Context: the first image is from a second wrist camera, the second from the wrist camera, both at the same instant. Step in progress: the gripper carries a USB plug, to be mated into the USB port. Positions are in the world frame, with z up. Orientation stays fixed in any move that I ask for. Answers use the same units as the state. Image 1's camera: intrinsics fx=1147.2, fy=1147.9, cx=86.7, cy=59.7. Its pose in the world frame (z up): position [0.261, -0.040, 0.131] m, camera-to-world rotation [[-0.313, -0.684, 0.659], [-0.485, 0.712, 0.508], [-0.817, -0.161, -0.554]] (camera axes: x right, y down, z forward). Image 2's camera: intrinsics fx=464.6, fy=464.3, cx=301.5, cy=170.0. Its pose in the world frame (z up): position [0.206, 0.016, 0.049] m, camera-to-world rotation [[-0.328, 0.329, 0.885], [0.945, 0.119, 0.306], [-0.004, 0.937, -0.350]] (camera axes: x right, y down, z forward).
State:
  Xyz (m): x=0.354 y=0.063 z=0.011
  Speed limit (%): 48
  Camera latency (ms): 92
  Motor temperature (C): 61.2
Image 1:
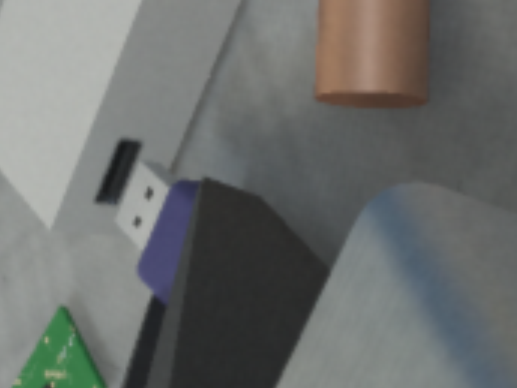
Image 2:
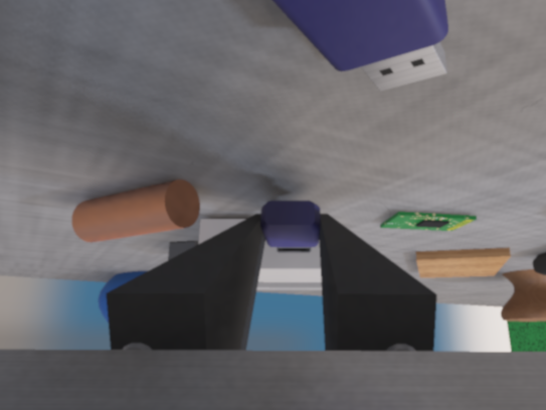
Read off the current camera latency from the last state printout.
92 ms

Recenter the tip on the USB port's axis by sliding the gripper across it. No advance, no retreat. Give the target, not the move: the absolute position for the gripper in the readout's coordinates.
x=0.354 y=0.063 z=0.011
